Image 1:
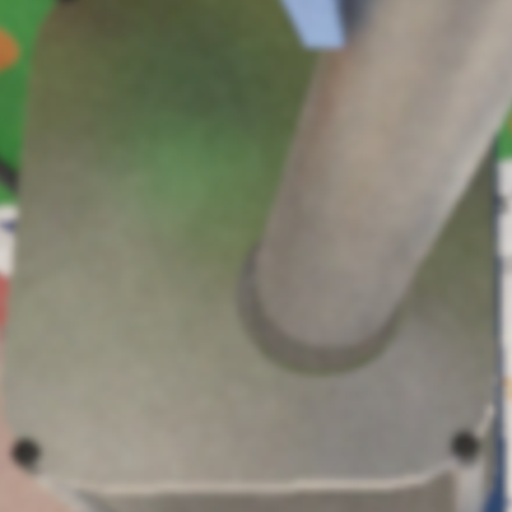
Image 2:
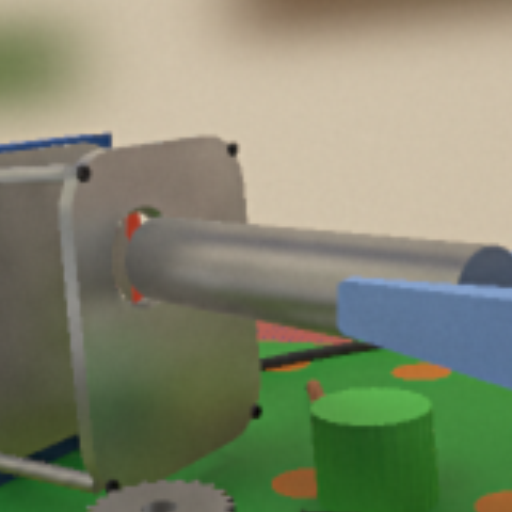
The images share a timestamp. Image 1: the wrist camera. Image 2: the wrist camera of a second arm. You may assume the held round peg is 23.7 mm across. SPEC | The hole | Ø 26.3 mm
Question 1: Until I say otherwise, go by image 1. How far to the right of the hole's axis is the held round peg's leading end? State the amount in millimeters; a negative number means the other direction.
+1.2
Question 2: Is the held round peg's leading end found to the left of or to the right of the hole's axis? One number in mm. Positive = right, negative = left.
+1.2
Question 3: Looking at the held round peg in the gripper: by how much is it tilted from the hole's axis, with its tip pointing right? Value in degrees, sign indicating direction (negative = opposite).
-15
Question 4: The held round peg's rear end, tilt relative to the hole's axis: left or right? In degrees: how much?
15° right
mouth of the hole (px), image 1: [323, 292]
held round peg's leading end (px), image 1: [327, 278]
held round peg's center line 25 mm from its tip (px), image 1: [354, 216]
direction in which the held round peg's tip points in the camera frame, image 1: [-0.23, 0.34, 0.91]
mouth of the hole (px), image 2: [145, 257]
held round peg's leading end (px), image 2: [159, 258]
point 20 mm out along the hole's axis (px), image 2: [200, 259]
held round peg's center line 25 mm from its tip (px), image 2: [215, 266]
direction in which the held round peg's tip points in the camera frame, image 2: [-0.58, 0.02, 0.81]
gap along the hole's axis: 6.4 mm
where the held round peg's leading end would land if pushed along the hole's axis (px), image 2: [142, 257]
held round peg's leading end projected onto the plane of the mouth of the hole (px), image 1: [331, 292]
